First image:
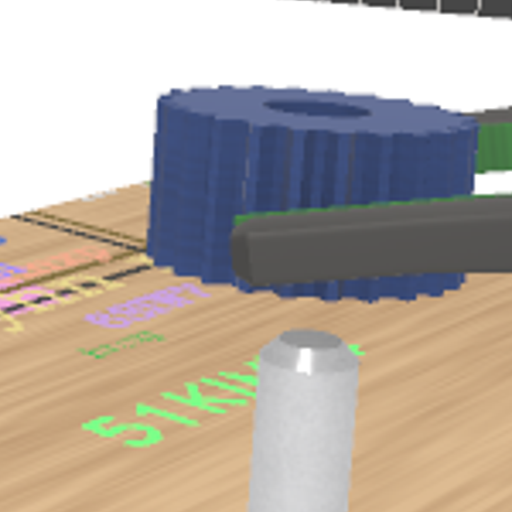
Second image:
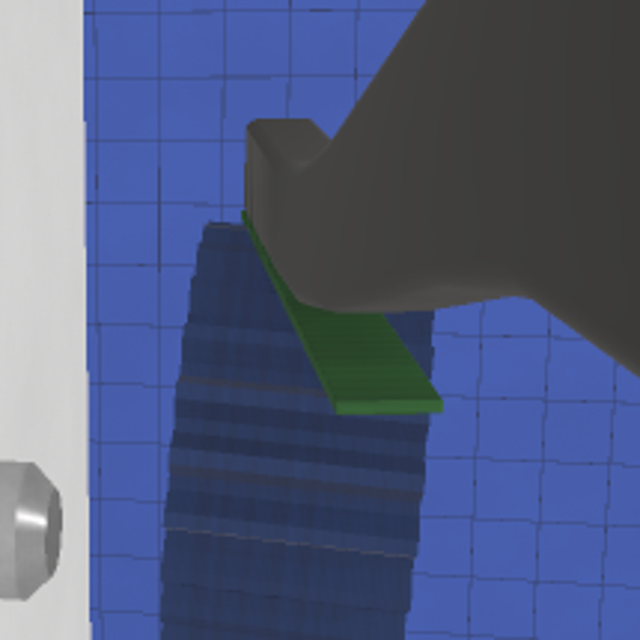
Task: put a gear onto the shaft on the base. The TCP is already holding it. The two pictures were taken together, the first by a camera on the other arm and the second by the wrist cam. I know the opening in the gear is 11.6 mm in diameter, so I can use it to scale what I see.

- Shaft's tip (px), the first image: (310, 339)
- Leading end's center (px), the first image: (305, 264)
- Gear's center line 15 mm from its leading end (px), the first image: (316, 124)
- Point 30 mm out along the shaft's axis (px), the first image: (331, 72)
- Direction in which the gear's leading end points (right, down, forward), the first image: [-0.07, 0.99, 0.10]
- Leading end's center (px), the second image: (188, 435)
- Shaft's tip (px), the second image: (53, 532)
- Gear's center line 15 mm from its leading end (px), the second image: (385, 457)
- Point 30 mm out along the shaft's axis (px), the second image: (439, 554)
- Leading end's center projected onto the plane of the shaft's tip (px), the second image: (52, 429)
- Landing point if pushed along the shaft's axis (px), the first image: (297, 362)

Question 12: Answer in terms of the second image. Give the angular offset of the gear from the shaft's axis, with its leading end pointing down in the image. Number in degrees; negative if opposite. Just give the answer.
-4

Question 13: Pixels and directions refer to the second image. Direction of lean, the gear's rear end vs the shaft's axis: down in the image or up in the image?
Down

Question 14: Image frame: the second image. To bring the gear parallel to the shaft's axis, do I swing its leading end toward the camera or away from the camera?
Away

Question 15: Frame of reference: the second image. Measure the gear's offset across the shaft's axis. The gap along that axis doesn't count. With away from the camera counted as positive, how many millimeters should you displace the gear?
2.7 mm

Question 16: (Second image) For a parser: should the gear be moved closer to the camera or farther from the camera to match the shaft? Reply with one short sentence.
It should be moved farther from the camera.

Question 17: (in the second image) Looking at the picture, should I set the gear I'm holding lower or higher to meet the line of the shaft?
lower

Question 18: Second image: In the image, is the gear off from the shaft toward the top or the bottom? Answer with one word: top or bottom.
top

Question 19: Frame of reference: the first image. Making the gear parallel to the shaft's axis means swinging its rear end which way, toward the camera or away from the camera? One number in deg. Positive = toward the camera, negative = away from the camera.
4
